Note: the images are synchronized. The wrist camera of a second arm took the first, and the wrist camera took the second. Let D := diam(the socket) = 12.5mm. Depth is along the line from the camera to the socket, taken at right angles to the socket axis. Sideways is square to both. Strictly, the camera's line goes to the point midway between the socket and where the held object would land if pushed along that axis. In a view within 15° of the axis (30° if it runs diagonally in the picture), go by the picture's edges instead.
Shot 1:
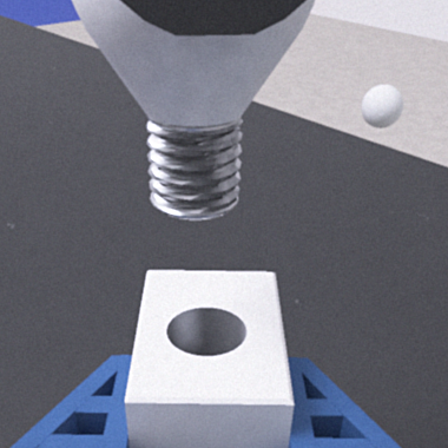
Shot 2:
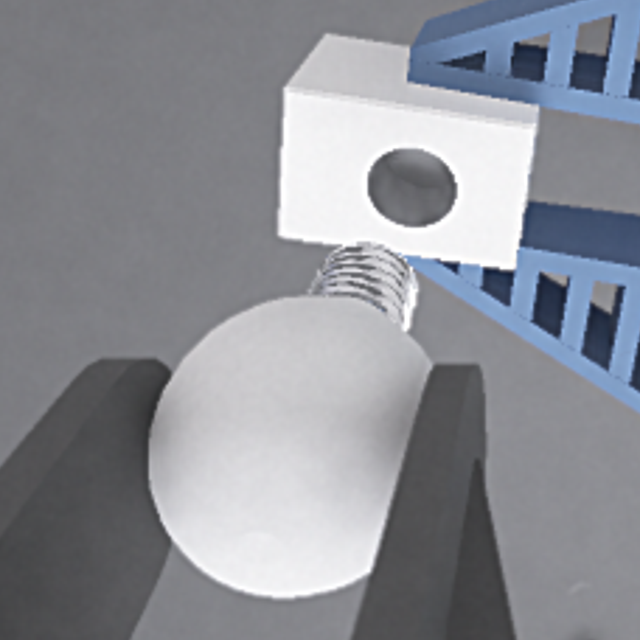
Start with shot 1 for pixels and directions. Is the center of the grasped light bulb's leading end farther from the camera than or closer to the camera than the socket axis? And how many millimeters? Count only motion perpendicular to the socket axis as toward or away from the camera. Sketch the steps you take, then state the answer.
Shot 1: leading end at [194, 200], socket at [206, 330]
Shot 2: leading end at [368, 282], socket at [411, 188]
Let g be the gap along the axis, d the offset away from shot 1's camera, and s the offset to the right in shot 1
s ≈ -1.7 mm
In shot 1 it looks 17.3 mm out along the axis: 0.79 g + 0.61 d + 0.01 s = 17.3
In shot 2 it looks -0.6 mm across the axis (right is positive): -0.97 d - 0.26 s = -0.6
Solving: g = 21.1 mm, d = 1.1 mm
So: 1.1 mm farther

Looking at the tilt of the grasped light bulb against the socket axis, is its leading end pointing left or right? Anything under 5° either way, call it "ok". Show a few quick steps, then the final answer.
Leading end at [194, 200]
10 mm back along its center line: [194, 126]
If it were straight, that would be at [194, 126]
The difference has a component of 0.0 px left
At about 8.11 px/mm, that's 0.0 / 8.11 = 0.0 mm
Its tail end leans asin(0.0 / 10) = 0° that way
So: ok

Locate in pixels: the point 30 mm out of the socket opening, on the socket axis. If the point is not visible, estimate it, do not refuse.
[208, 138]

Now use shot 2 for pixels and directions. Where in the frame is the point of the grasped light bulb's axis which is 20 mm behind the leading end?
[325, 389]

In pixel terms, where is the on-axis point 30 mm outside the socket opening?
[361, 314]

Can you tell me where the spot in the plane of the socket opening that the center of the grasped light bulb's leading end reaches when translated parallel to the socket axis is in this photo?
[403, 198]

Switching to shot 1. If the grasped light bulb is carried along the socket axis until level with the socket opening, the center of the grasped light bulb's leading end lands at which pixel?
[195, 326]
